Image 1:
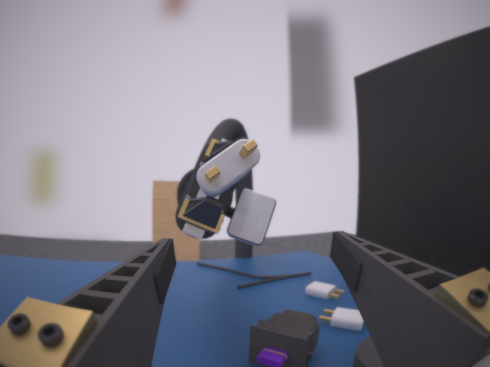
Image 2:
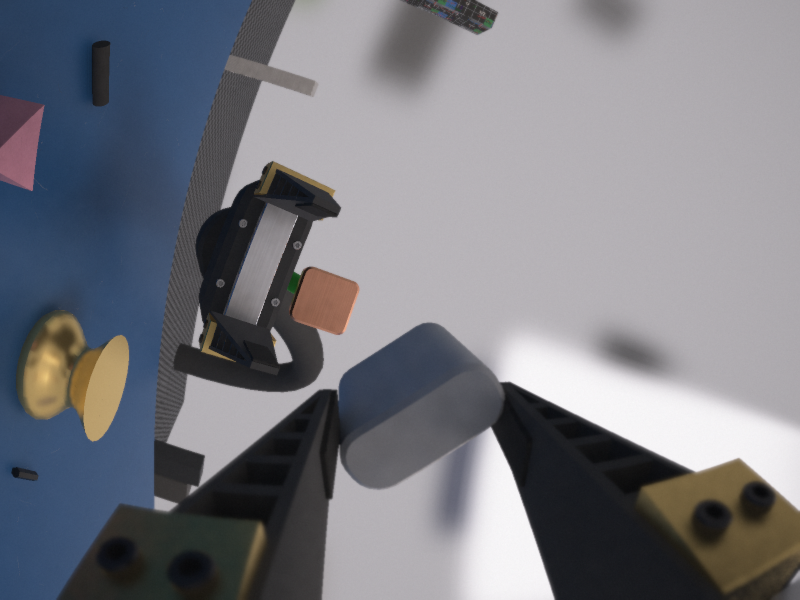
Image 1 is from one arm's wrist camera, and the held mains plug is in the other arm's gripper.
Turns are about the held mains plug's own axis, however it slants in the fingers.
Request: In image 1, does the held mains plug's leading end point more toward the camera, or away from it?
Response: Toward

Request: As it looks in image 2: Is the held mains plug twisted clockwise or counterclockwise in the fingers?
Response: Counterclockwise

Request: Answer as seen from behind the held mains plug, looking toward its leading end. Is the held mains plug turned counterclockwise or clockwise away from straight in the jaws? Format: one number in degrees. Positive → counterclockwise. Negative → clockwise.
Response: 31

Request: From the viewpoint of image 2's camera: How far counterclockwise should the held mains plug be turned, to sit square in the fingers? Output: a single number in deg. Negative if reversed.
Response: -31

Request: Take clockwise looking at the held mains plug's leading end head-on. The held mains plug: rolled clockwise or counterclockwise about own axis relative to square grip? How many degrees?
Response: 31 degrees clockwise
